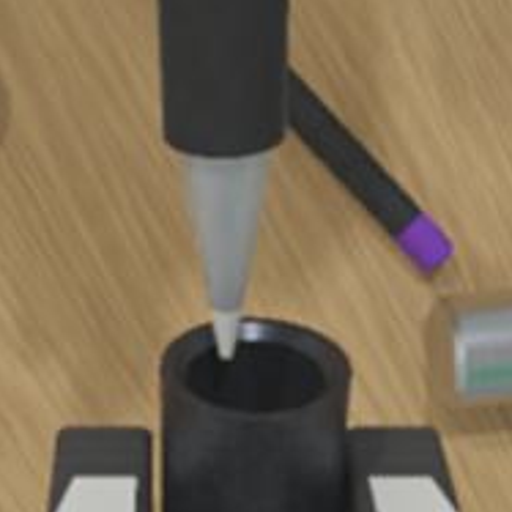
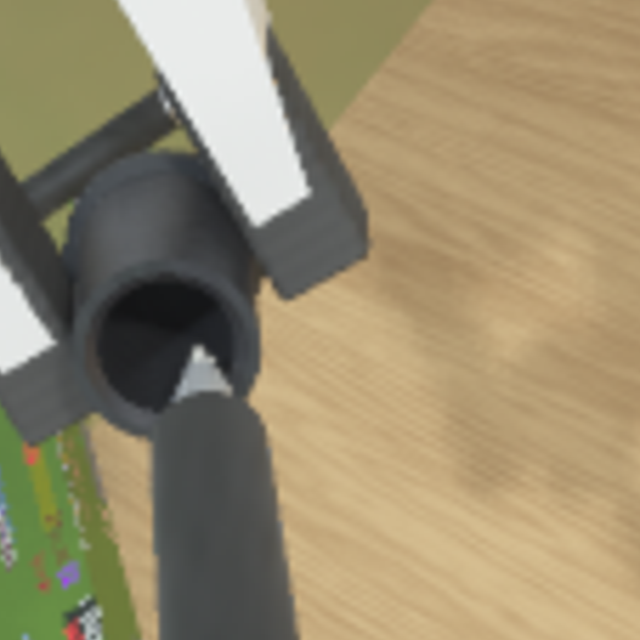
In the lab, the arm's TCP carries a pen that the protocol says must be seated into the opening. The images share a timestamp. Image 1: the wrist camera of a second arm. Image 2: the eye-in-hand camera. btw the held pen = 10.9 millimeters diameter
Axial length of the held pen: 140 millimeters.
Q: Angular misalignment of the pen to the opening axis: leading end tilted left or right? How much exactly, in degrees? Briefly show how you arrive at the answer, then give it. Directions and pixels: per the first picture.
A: Leading end at [226, 354]
20 mm back along its center line: [224, 168]
If it were straight, that would be at [232, 166]
The difference has a component of 7.7 px left
At about 11.15 px/mm, that's 7.7 / 11.15 = 0.7 mm
Its rear end leans asin(0.7 / 20) = 2° that way, so its leading end points right
Final answer: Right, 2°

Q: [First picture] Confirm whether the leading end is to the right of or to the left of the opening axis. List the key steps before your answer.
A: Leading end at [226, 354], opening at [255, 365]
Gap along the axis ≈ 0.2 mm
Pushed straight in, it lands at [226, 356]
Its miss has a component of 29.6 px left
Scale that way ≈ 10.12 px/mm
Offset = 29.6 / 10.12 = 2.9 mm
Final answer: Left

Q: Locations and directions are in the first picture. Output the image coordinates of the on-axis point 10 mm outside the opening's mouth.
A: [260, 275]

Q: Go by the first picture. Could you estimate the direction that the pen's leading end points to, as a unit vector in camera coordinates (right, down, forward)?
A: [0.04, 0.83, 0.56]

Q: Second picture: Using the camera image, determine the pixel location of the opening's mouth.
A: [166, 353]

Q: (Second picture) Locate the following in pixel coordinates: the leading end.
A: [199, 354]

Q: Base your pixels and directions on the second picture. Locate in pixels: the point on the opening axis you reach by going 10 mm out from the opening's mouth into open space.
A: [166, 394]

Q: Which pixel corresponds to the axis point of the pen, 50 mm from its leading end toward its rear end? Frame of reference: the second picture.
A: [222, 578]

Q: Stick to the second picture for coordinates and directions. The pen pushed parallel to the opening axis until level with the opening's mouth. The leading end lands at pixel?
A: [199, 353]
